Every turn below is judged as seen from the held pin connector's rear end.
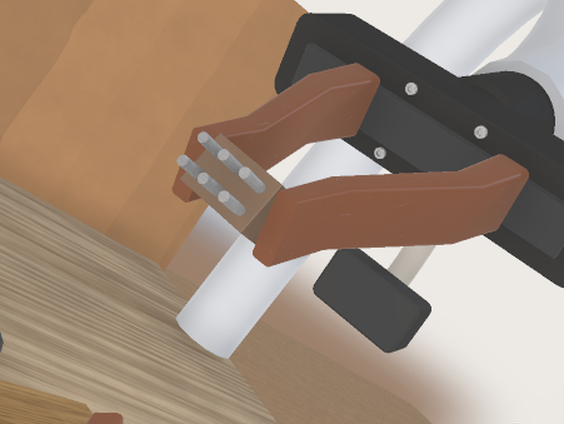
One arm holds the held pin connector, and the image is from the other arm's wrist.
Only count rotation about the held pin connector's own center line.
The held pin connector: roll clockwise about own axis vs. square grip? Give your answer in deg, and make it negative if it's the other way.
-3

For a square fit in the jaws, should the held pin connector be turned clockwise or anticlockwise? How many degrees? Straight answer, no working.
3° clockwise
